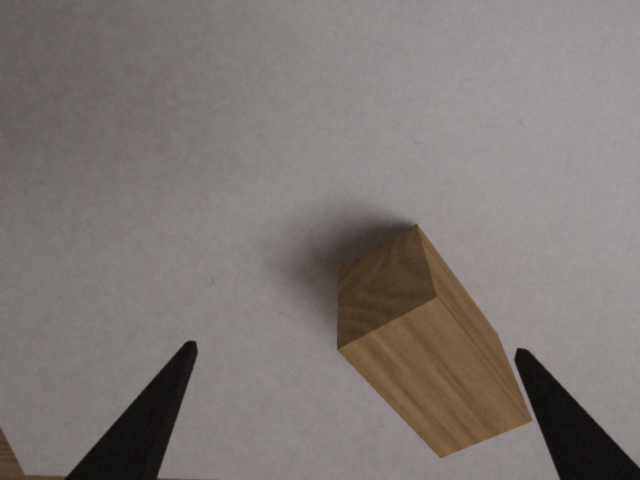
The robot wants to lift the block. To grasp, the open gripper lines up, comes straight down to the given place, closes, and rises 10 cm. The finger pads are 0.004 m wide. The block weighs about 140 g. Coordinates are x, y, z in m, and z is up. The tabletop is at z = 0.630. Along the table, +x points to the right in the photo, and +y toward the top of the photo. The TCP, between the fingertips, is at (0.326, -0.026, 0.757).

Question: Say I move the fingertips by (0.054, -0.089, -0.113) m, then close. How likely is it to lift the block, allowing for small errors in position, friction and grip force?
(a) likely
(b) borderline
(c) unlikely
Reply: c
